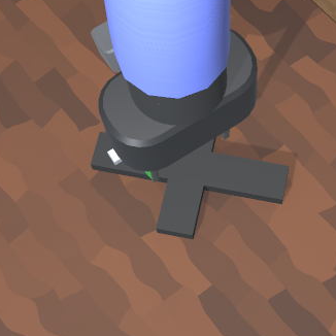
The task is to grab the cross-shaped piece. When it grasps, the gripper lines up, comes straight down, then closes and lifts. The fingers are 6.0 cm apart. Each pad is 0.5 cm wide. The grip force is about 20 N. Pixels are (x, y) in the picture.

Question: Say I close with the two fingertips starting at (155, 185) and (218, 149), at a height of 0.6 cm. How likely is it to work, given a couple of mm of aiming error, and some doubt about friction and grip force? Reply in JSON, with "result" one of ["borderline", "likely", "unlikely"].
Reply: {"result": "borderline"}
